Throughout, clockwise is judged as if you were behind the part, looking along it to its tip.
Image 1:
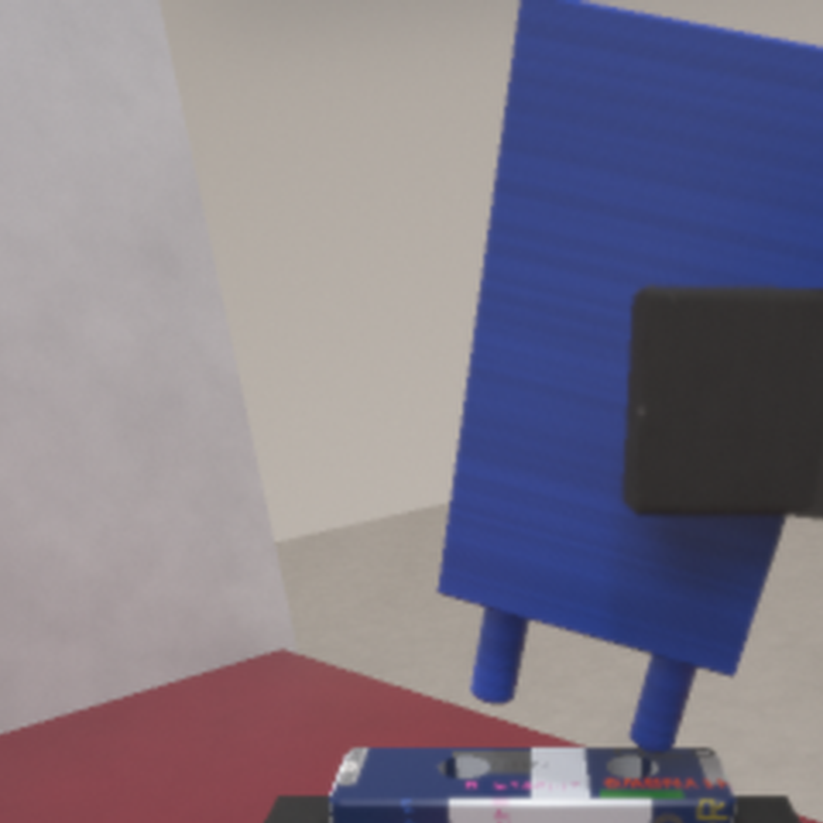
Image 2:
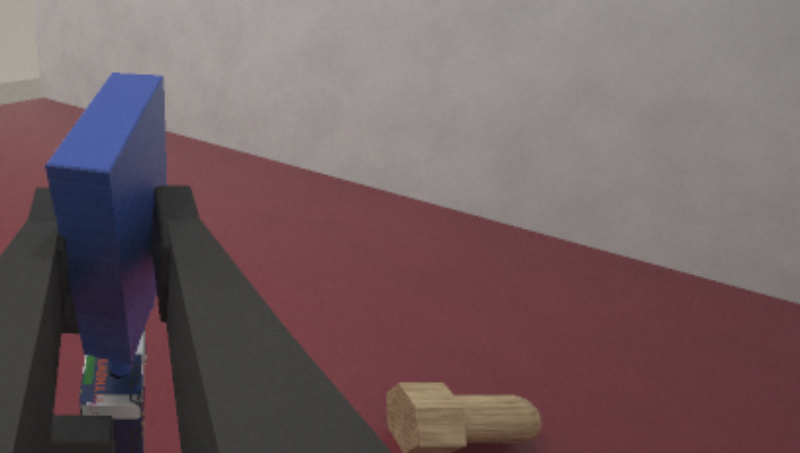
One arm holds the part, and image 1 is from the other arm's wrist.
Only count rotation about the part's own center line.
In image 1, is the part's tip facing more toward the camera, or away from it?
Away
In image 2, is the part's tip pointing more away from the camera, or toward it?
Away
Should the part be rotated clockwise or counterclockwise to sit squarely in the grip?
Counterclockwise
